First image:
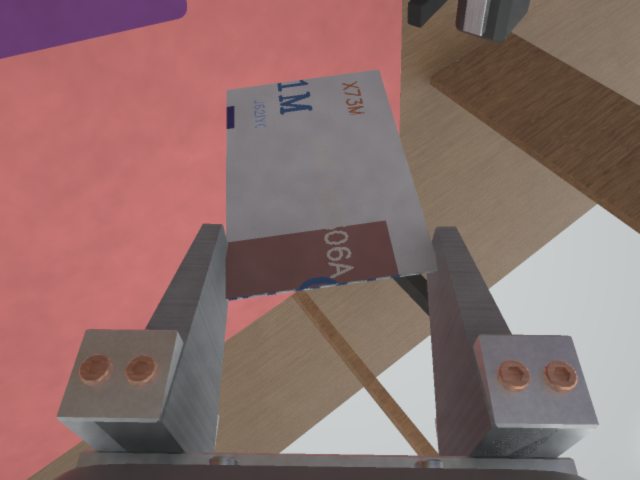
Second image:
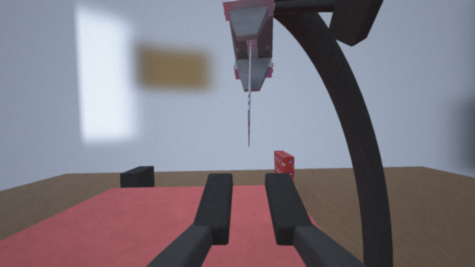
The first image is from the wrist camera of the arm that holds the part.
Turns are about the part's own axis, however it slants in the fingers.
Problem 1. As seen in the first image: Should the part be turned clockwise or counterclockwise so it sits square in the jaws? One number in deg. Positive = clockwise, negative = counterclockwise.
5

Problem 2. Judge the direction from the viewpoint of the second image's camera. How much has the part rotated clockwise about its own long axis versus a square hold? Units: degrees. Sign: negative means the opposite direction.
5

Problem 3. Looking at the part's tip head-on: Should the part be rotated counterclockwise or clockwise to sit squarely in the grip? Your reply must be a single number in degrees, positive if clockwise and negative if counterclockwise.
-5

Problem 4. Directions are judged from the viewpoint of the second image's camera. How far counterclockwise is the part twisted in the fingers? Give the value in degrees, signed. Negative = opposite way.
-5
